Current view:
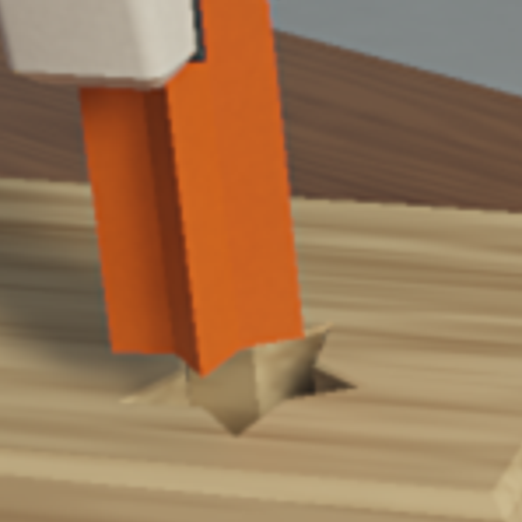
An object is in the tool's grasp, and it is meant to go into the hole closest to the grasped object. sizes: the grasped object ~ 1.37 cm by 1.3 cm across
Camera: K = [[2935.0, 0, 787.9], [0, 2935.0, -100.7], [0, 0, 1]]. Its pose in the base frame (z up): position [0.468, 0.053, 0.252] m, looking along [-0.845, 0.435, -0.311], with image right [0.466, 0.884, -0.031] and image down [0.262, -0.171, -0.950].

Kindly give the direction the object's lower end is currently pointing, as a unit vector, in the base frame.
[-0.02, 0.02, -1.00]

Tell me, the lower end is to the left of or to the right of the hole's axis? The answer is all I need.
left

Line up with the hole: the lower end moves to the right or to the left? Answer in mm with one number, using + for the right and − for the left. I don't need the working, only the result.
2.2

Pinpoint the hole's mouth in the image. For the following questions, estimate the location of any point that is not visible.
(247, 375)

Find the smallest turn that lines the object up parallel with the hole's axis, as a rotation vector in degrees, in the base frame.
[-1, -1, 0]

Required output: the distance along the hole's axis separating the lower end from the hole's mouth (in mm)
4.7

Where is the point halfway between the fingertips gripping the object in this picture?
(168, 23)

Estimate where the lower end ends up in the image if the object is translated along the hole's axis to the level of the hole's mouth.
(217, 388)

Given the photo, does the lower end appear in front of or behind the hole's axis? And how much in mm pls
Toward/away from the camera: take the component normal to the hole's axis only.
1.4 mm in front

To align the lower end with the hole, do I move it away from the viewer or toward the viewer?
away

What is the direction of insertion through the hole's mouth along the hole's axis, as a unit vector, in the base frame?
[0.00, 0.00, -1.00]

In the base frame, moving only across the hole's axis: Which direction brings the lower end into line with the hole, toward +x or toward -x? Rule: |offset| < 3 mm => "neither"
neither

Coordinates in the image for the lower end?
(211, 330)
